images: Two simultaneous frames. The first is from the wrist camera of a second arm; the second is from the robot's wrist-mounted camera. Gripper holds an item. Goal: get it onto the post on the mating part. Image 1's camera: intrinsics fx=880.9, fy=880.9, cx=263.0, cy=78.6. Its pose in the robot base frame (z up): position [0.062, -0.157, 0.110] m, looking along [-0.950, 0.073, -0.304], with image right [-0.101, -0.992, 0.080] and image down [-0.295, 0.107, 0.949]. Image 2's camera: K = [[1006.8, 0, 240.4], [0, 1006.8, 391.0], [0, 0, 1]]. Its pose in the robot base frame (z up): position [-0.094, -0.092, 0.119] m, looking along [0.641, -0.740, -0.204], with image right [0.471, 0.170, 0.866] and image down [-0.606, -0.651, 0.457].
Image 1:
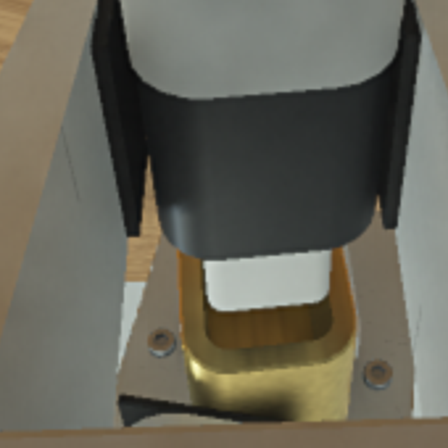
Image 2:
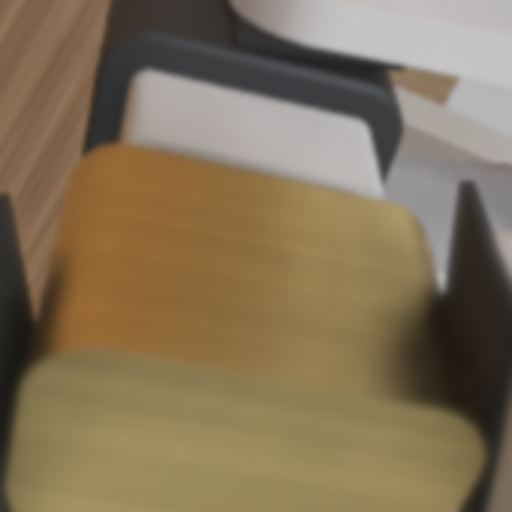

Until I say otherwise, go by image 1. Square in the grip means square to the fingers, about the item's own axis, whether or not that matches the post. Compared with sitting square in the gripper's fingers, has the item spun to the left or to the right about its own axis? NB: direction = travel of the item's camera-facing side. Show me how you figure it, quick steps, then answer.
Across its leading end, its midline runs from x=176, y=249 to x=340, y=234
Square in the fingers, that would run from x=178, y=231 to x=341, y=252
So it's rolled about 16° to the right
=> right
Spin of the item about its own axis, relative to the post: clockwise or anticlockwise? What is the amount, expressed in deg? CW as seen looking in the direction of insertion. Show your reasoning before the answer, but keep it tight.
Across its leading end, its midline runs from x=176, y=249 to x=340, y=234
Matched to the post, that would run from x=176, y=249 to x=340, y=234
So it's rolled about 0°
=> 0 degrees
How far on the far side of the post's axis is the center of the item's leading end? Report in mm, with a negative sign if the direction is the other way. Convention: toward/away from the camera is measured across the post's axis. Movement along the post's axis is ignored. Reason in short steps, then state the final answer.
Image 1: leading end at x=259, y=241, post at x=257, y=207
Image 2: leading end at x=238, y=264, post at x=244, y=220
Let g be the gap along the axis, d the offset away from image 1's camera, and s the offset to the right in image 1
s ≈ 0.0 mm
In image 1 it looks 3.7 mm out along the axis: 0.61 g - 0.79 d = 3.7
In image 2 it looks -0.6 mm across the axis (right is positive): -0.98 d - 0.21 s = -0.6
Solving: g = 6.9 mm, d = 0.6 mm
=> 0.6
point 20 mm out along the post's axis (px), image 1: x=260, y=311
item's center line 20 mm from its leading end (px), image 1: x=261, y=336
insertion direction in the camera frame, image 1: [-0.01, -0.72, -0.69]
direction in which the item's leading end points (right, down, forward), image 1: [-0.01, -0.72, -0.70]
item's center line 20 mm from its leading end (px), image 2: x=241, y=432
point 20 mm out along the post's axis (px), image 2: x=249, y=368
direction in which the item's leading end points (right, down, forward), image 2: [-0.01, -0.67, 0.74]
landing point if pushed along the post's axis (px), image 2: x=236, y=219
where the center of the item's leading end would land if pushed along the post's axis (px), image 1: x=257, y=202
